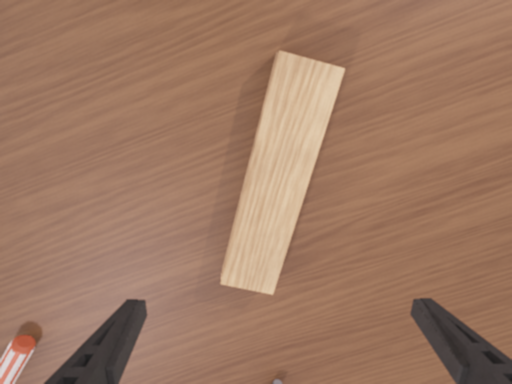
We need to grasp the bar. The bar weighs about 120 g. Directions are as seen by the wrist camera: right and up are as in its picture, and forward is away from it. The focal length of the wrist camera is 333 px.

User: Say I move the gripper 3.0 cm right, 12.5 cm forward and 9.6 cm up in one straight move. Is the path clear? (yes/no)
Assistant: yes
